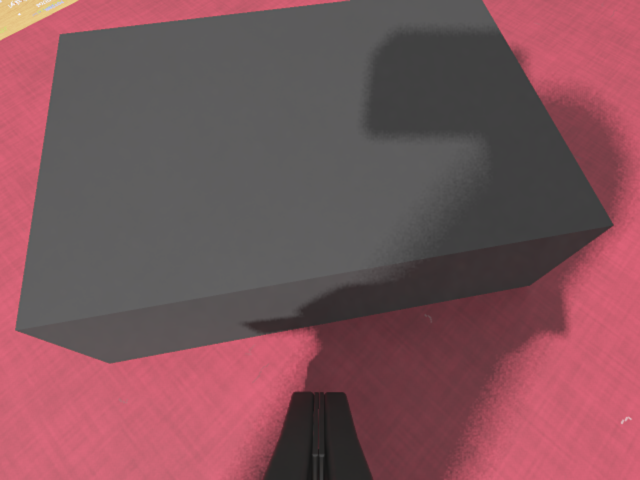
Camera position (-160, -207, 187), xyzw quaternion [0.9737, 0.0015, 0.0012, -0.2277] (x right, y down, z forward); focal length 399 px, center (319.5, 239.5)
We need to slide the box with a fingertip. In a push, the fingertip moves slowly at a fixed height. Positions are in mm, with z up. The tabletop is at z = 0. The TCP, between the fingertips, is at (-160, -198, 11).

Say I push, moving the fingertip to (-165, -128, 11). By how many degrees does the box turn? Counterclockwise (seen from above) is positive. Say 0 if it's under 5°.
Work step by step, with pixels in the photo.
The push goes from (318, 412) to (309, 252).
In the photo, it goes mostly up.
The center of mass is at (302, 163). Projected to the push's height, it's at (303, 187).
The push's line passes through the center of mass.
Pushing up, through the center of mass, slides it with almost no turn.
Answer: 0

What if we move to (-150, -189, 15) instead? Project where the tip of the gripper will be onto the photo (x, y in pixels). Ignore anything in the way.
(343, 385)
